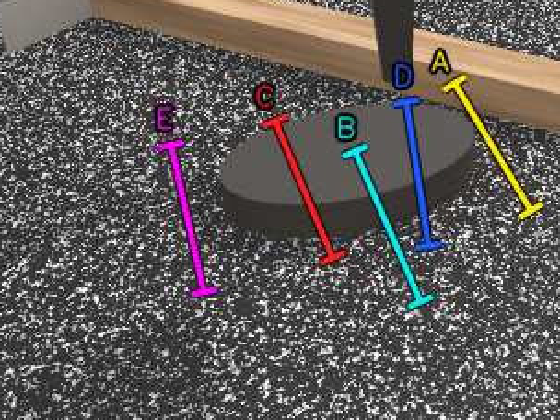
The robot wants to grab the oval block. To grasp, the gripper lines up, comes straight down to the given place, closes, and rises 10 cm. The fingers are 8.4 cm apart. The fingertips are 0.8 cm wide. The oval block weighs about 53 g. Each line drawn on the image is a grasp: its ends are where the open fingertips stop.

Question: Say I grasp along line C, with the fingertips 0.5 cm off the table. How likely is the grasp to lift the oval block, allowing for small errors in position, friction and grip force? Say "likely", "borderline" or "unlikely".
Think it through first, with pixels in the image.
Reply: Open fingertips: (275, 121) and (332, 258)
Way in: clear.
The fingers overlap it by 1.0 cm from their tips.
Width at the pads: 5.1 cm
Once gripped, the pads press on it about 15° from head-on.
Weight: about 53 g
Center of mass: (350, 167), 1.8 cm horizontally from the middle of where it's gripped
The pads can hold that.
Answer: likely
